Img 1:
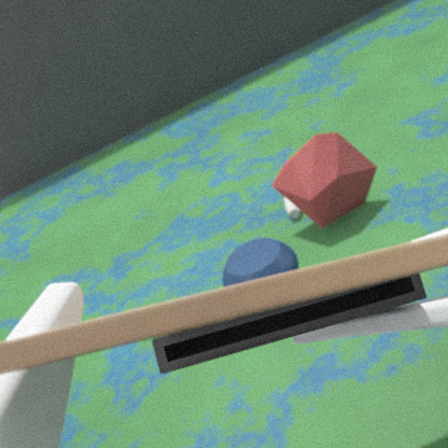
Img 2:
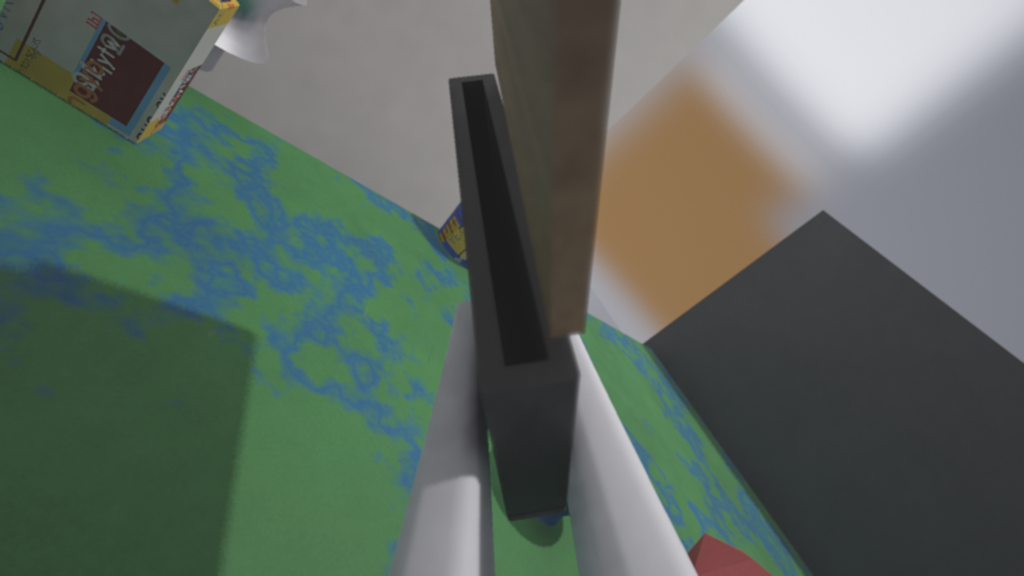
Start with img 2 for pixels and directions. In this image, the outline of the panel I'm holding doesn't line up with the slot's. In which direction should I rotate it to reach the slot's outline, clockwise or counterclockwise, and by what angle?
Counterclockwise, 2.1°.

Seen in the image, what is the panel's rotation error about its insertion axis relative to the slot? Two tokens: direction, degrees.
clockwise 2.1

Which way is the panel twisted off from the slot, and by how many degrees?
Clockwise, 2.1°

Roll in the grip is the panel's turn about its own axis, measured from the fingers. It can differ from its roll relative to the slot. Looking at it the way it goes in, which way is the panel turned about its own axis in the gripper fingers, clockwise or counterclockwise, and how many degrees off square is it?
9.4° counterclockwise

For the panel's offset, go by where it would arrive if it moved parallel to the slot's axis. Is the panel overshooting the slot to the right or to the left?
right

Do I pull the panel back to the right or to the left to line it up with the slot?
left

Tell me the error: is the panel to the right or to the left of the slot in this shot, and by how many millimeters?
To the right, 5 millimeters
